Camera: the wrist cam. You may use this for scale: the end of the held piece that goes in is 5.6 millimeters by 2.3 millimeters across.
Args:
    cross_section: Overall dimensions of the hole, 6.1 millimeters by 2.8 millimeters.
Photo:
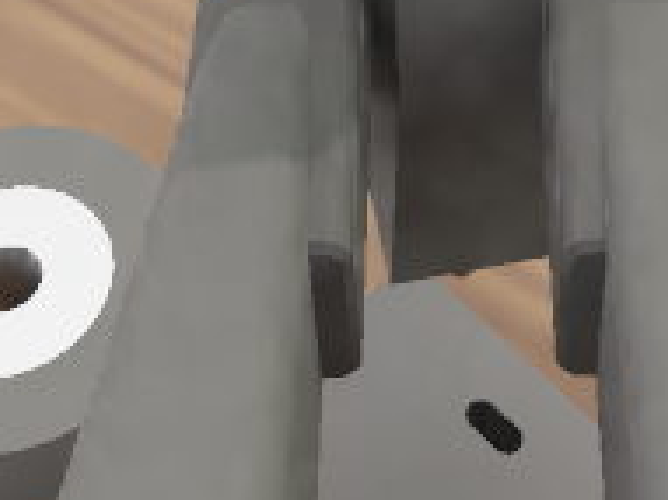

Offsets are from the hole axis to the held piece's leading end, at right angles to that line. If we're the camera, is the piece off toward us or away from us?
away from us
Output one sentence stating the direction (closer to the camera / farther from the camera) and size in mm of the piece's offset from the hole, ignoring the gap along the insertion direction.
The piece is 1.6 mm farther from the camera.
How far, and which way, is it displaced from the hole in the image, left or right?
2.1 mm left
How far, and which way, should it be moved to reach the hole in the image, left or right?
2.1 mm right
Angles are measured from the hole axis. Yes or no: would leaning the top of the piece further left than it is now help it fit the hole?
yes
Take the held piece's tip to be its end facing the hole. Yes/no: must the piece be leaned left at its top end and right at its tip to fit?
yes
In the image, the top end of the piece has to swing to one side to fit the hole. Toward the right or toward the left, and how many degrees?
Toward the left, 2°
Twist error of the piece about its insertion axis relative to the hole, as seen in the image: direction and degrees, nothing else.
clockwise 32°
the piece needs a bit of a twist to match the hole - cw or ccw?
ccw
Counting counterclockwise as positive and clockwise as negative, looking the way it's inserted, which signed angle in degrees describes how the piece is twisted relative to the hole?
-32°
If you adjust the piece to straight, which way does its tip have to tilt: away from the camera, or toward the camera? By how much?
Away from the camera, 5 degrees
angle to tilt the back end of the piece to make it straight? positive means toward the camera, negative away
+5°
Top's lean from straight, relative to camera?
5° away from the camera.
